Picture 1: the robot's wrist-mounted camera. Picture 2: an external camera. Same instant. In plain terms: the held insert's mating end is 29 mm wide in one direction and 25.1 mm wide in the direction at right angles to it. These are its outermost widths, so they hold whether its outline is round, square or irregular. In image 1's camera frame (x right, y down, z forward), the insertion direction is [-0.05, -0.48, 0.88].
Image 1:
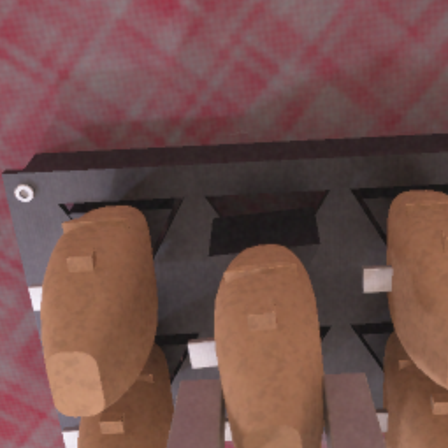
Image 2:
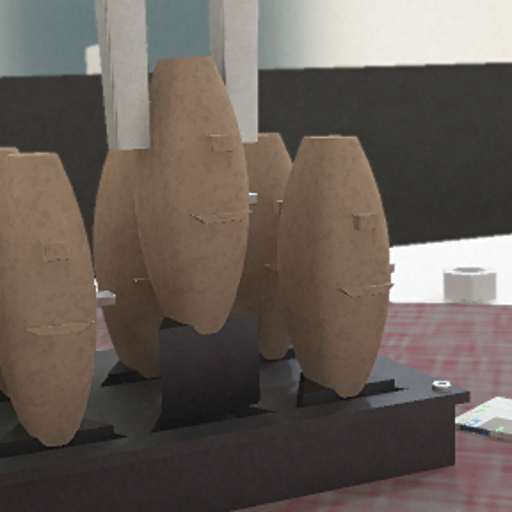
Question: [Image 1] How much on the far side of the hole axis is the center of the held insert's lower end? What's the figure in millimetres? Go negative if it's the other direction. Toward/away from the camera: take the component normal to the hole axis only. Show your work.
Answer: Image 1: tip at [266, 237], hole at [269, 226]
Image 2: tip at [198, 404], hole at [200, 411]
Let g be the gap along the axis, d the offset away from image 1's camera, and s the offset to the right in image 1
s ≈ -0.8 mm
In image 1 it looks 3.2 mm out along the axis: 0.43 g + 0.9 d = 3.2
In image 2 it looks 1.7 mm out along the axis: 0.95 g + 0.29 d - 0.11 s = 1.7
Solving: g = 0.7 mm, d = 3.2 mm
So: 3.2
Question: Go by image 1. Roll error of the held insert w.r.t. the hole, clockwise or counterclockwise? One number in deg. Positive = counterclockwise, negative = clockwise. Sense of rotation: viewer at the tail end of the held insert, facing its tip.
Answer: 4
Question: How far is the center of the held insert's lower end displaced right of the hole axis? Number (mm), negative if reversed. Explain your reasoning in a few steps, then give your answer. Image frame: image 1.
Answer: Tip at [266, 237], hole at [269, 226]
Gap along the axis ≈ 0.8 mm
Pushed straight in, it lands at [266, 235]
Its miss has a component of 2.9 px left
Scale that way ≈ 3.44 px/mm
Offset = 2.9 / 3.44 = 0.8 mm
So: -0.8
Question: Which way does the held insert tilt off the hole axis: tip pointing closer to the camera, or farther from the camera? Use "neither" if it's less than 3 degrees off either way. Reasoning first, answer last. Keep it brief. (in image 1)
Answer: Tip at [266, 237]
50 mm back along its center line: [270, 331]
If it were straight, that would be at [270, 331]
The difference has a component of 0.0 px closer to the camera
At about 3.6 px/mm, that's 0.0 / 3.6 = 0.0 mm
Its tail end leans asin(0.0 / 50) = 0° that way
So: neither
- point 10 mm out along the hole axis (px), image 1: [269, 241]
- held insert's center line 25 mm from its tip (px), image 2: [195, 315]
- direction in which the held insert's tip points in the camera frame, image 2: [0.04, 0.99, 0.15]
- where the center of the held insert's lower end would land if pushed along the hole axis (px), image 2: [198, 407]
